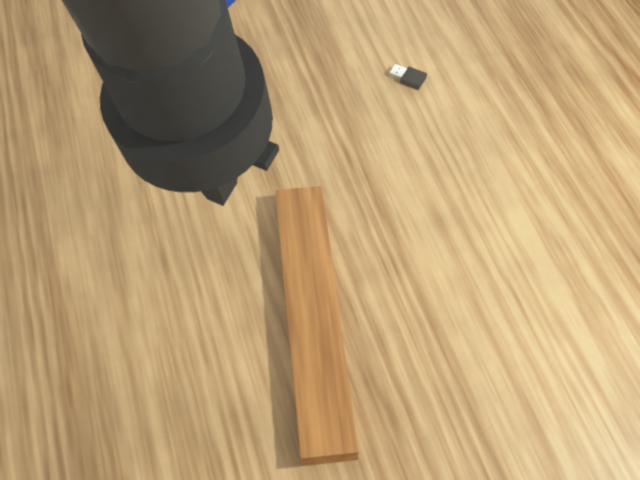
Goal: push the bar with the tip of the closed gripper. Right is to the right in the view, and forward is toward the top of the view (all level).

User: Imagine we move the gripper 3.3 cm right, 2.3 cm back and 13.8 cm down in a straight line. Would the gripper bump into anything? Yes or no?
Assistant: Yes
